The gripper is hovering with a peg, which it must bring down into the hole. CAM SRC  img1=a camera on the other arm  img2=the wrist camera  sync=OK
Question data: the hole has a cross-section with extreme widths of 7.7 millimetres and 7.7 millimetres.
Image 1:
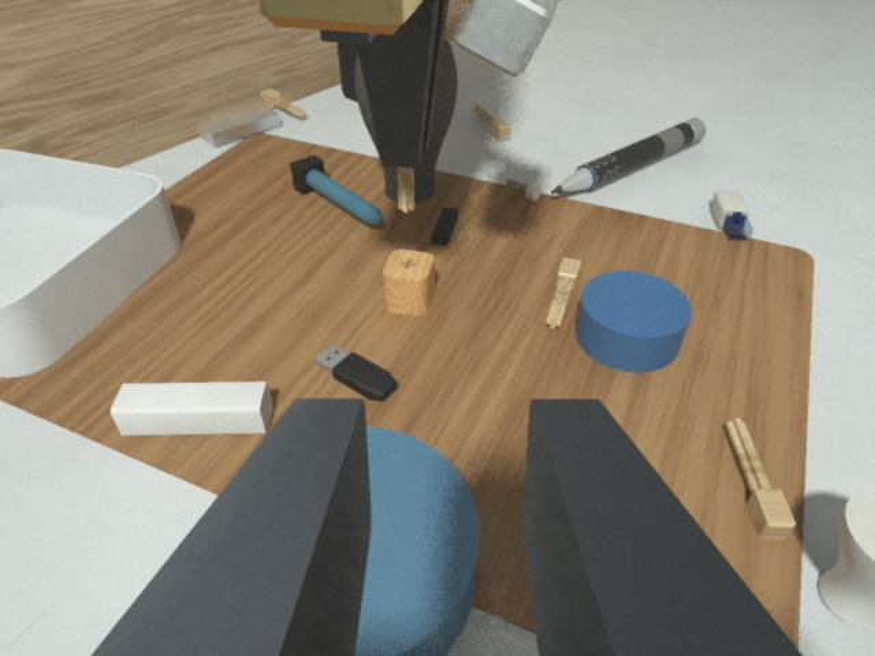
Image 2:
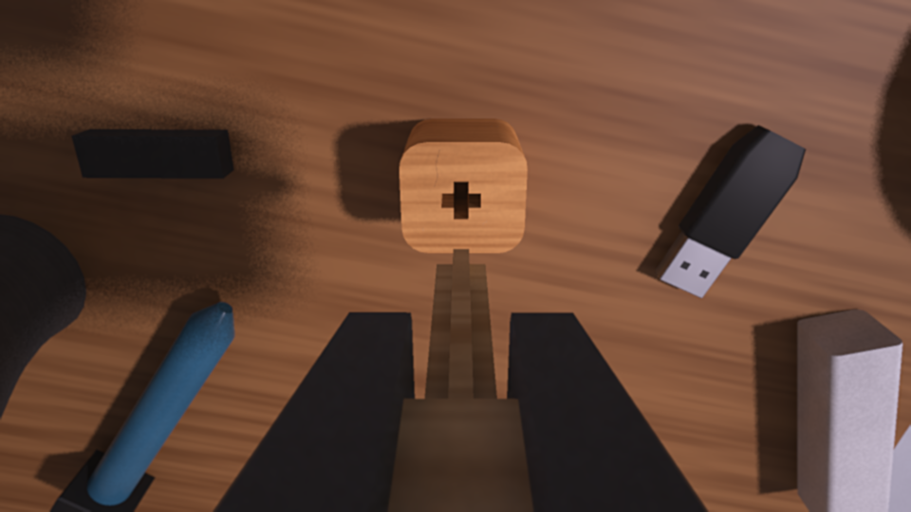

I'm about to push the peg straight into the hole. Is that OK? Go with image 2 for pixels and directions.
Yes. It's lined up and straight, so guide it straight in.
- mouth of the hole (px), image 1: [408, 264]
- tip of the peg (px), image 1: [406, 208]
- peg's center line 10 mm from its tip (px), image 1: [406, 188]
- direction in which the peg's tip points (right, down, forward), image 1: [0.00, 0.75, 0.67]
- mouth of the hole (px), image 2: [461, 200]
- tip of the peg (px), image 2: [461, 271]
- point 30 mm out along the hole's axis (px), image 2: [460, 267]
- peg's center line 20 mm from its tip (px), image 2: [460, 347]
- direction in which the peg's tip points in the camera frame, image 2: [0.01, -0.41, 0.91]
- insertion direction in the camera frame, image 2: [0.01, -0.41, 0.91]
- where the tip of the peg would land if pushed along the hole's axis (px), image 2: [461, 200]
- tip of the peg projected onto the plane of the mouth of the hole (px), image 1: [408, 264]

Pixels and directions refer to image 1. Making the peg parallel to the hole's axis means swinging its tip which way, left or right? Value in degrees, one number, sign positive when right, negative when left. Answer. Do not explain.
+0.2
